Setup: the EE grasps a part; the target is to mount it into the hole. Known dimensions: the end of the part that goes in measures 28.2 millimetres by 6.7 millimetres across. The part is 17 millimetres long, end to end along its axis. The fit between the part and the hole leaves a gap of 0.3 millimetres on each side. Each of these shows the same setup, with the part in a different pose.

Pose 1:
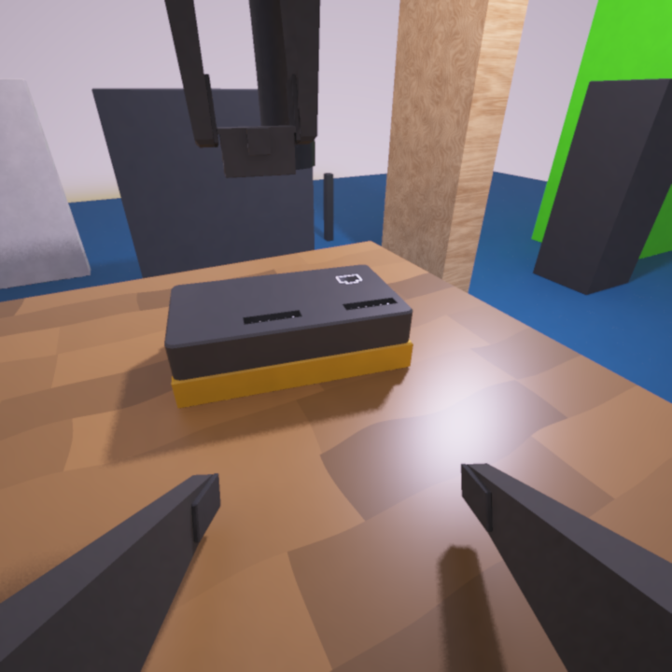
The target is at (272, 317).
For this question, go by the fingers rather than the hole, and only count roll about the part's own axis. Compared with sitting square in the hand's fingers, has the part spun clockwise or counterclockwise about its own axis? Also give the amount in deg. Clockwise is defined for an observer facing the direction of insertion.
0°
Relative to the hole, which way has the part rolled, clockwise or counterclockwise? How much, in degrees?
0°
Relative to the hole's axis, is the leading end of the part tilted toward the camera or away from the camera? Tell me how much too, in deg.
0°
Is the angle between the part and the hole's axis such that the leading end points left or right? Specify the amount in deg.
0°
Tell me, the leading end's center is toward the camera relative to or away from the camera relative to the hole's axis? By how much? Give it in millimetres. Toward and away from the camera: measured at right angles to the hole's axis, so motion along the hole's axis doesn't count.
0 mm
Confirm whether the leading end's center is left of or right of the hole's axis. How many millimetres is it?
0 mm

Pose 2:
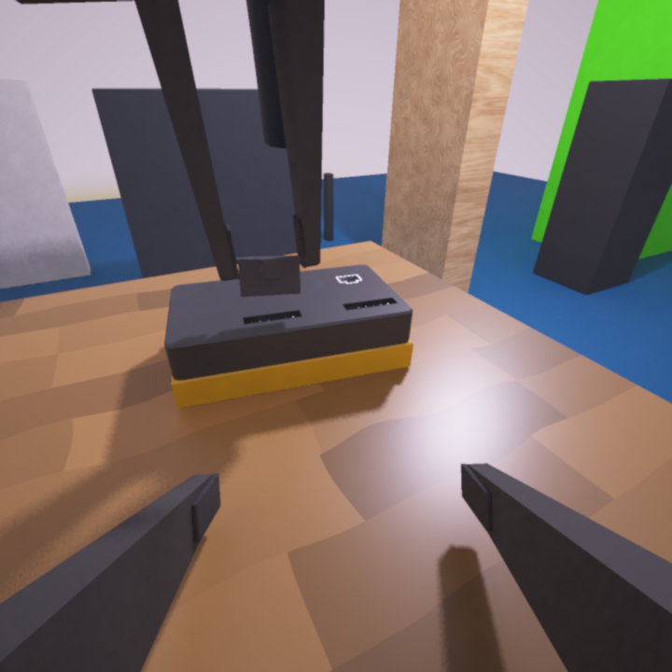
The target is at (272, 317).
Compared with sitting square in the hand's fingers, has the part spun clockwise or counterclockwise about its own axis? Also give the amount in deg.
0°
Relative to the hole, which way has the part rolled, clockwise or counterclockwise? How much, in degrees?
clockwise, 2°
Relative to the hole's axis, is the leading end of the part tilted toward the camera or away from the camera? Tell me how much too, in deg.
toward, 11°
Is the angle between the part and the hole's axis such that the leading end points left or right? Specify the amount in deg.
left, 2°
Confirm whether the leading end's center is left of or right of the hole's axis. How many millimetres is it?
0 mm

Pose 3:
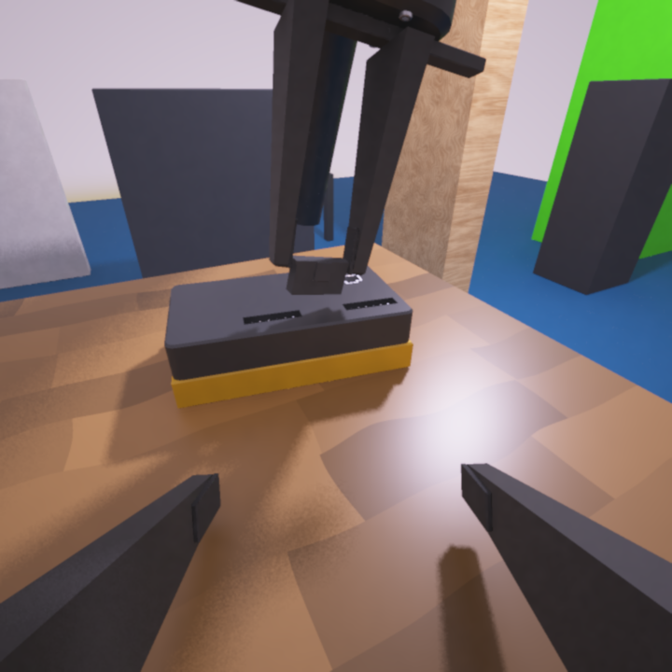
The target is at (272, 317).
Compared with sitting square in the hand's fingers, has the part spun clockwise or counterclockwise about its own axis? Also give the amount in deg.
counterclockwise, 12°
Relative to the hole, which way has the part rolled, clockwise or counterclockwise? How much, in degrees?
counterclockwise, 12°
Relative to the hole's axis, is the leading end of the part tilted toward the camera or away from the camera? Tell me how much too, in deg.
toward, 3°
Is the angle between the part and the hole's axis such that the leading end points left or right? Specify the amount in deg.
left, 13°
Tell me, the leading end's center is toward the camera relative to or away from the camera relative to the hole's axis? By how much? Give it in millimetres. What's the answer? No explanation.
away, 6 mm
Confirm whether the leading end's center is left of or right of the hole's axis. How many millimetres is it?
right, 21 mm

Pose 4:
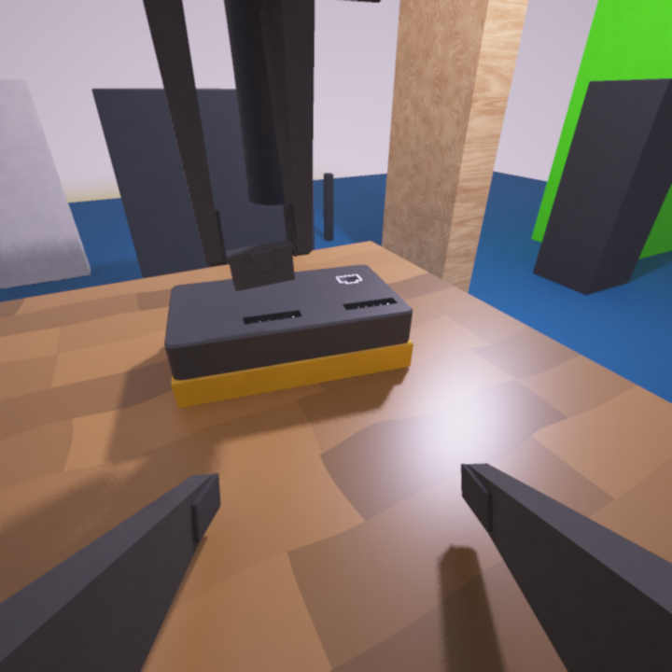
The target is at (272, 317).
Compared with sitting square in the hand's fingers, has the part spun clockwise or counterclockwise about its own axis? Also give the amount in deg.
0°
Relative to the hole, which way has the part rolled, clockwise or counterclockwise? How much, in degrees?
counterclockwise, 3°
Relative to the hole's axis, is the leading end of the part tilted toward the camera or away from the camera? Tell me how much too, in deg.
away, 5°
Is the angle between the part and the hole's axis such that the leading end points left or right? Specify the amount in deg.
right, 3°
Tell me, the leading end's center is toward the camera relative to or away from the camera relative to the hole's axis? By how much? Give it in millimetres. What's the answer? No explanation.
0 mm
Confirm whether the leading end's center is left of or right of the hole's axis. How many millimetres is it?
left, 2 mm

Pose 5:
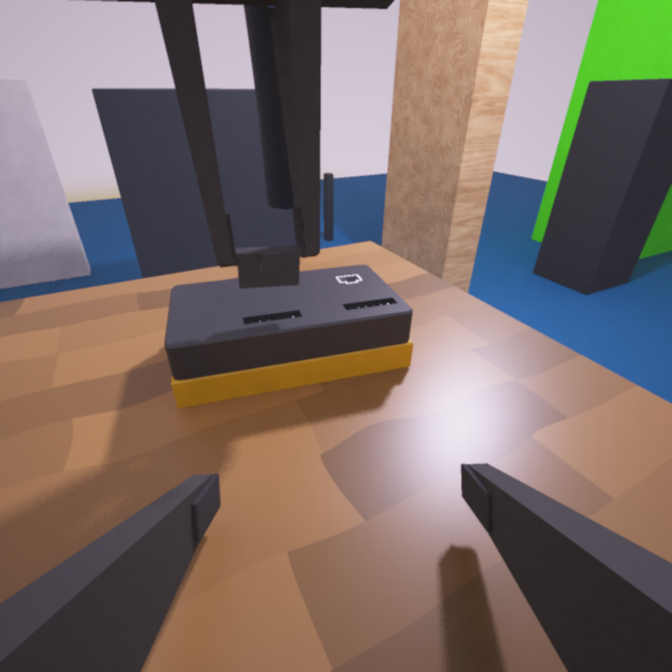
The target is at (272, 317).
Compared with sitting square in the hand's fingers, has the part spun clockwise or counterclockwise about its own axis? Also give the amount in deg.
0°
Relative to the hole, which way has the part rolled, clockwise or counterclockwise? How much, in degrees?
0°
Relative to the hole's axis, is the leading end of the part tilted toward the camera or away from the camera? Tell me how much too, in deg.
away, 3°
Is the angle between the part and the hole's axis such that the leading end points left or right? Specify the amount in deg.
left, 4°
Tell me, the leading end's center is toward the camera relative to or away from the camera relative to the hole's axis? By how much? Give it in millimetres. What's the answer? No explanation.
away, 3 mm
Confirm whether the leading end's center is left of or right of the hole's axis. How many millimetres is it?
0 mm

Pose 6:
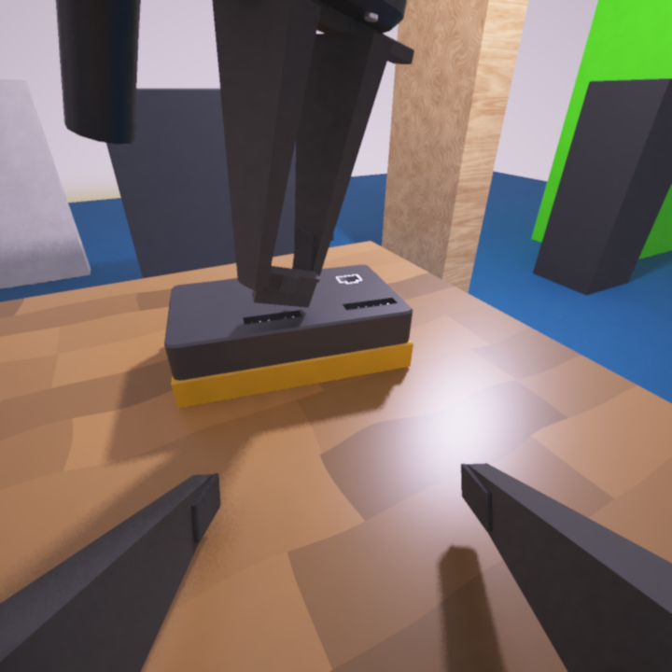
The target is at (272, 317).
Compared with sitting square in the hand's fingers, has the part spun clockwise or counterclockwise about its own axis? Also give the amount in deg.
clockwise, 29°
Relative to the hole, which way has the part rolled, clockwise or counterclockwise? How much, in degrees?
counterclockwise, 2°
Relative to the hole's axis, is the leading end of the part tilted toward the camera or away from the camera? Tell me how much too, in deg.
away, 7°
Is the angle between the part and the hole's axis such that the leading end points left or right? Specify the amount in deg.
left, 17°
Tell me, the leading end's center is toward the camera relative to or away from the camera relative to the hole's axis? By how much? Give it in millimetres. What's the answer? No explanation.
away, 4 mm
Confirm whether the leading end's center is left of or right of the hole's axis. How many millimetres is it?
right, 5 mm
